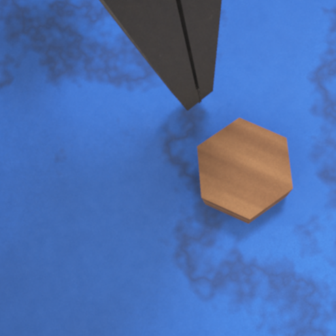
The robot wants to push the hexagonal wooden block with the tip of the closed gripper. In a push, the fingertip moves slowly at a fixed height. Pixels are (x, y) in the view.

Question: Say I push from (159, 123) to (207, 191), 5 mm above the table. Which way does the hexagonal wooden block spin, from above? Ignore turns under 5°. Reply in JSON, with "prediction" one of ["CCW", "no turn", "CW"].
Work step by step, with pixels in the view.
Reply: In the view, it goes mostly down.
The center of mass is at (244, 172).
The push's line passes left of the center of mass.
Pushing down, left of the center of mass, turns it counterclockwise.
Answer: {"prediction": "CCW"}
